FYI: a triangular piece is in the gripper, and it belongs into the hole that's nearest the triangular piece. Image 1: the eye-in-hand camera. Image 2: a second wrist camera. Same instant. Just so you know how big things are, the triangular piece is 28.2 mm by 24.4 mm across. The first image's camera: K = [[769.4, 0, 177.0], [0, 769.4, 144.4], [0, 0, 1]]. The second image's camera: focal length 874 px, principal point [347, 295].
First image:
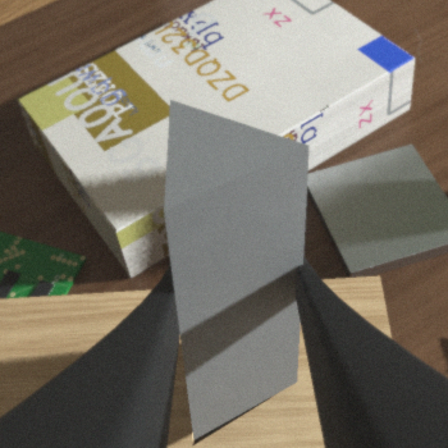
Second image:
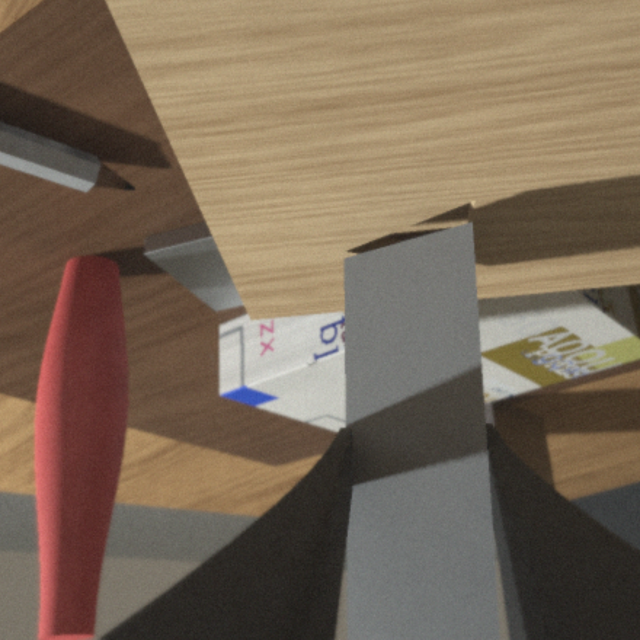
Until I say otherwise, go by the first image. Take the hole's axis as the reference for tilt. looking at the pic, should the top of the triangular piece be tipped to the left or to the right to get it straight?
left
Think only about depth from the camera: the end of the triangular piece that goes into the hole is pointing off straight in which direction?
Toward the camera
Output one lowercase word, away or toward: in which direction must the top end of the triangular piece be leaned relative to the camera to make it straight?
toward
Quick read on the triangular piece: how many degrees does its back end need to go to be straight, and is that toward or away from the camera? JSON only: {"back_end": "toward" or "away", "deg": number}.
{"back_end": "toward", "deg": 4.0}
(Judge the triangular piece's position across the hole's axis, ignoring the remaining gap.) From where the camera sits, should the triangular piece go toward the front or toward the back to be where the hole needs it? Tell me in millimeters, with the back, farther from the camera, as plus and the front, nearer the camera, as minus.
+1 mm
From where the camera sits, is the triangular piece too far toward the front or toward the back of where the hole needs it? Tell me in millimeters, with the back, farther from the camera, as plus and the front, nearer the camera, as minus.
-1 mm
